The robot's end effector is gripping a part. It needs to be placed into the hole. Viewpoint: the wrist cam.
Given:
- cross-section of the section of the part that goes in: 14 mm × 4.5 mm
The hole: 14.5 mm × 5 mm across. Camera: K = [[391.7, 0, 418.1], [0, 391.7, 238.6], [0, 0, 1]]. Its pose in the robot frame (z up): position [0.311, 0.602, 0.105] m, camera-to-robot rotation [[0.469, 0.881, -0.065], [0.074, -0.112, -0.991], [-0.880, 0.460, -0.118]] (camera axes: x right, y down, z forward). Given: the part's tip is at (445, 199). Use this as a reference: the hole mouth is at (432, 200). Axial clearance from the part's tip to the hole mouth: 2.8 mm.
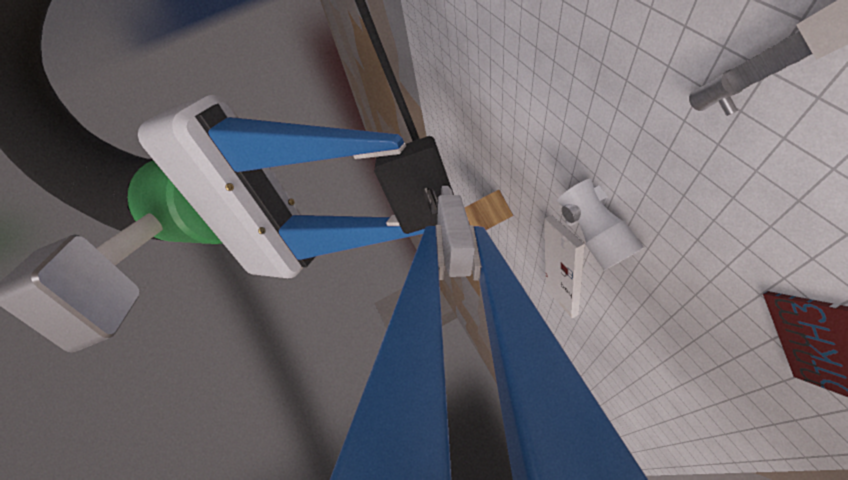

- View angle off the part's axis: 34°
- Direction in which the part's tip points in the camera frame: [-0.08, -0.63, 0.77]
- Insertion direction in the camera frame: [-0.02, -0.60, 0.80]
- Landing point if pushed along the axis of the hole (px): (445, 195)
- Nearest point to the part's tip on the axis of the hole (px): (432, 203)
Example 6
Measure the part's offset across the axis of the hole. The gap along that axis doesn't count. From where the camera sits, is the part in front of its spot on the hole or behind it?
in front
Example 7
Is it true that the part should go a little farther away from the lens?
Yes
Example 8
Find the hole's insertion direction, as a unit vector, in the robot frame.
[-0.59, -0.73, -0.35]
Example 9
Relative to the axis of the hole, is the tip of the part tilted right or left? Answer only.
Left
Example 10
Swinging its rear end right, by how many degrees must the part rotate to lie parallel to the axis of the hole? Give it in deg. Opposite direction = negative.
-3
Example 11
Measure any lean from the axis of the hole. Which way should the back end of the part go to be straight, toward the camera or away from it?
Toward the camera, by 3°.
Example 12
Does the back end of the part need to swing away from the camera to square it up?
No
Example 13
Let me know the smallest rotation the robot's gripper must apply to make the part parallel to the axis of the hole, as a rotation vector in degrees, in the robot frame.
[1, -2, 3]
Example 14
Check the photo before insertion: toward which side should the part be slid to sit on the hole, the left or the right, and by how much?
The left, 6.5 mm
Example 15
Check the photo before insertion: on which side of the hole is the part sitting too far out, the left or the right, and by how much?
The right, 6.5 mm
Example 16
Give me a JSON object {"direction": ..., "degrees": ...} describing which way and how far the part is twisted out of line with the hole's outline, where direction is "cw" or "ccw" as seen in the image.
{"direction": "cw", "degrees": 20}
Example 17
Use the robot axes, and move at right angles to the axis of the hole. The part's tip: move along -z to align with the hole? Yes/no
No
